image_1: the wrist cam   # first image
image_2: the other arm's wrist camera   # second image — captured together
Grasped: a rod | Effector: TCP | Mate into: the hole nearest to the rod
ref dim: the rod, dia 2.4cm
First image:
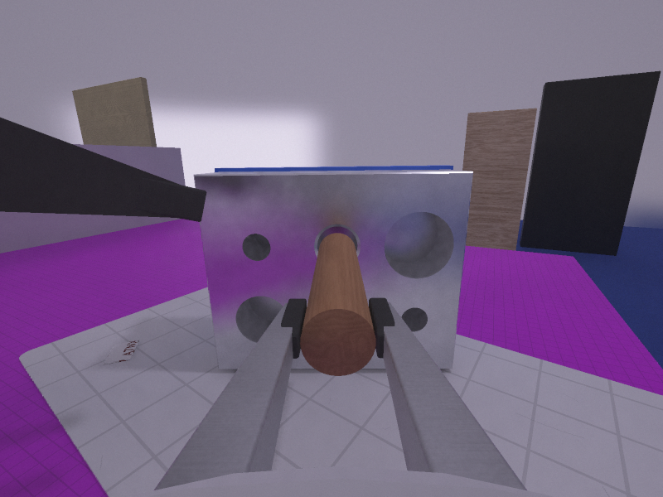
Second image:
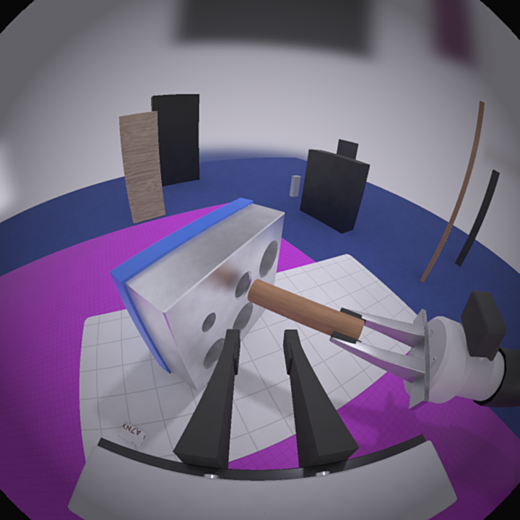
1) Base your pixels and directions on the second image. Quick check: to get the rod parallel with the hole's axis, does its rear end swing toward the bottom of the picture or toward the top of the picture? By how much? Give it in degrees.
down, 1°

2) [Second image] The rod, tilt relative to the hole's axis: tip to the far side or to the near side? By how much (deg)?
0°

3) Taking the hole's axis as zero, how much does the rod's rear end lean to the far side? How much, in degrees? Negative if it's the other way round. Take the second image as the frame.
0

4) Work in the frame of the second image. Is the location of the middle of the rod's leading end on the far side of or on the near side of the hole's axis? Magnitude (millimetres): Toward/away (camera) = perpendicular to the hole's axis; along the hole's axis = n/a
near side, 0.4 mm
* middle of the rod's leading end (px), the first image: [337, 250]
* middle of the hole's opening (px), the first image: [337, 246]
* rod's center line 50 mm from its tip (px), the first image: [337, 277]
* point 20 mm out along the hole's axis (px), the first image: [337, 255]
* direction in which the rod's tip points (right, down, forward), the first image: [0.01, -0.26, 0.97]
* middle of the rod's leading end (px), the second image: [253, 290]
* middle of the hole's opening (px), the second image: [243, 285]
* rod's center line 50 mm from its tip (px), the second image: [300, 309]
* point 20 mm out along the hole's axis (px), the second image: [261, 293]
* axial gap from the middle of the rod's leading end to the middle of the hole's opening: 11.6 mm
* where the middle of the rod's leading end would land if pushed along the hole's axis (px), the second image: [243, 285]
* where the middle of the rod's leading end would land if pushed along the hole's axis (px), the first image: [337, 246]
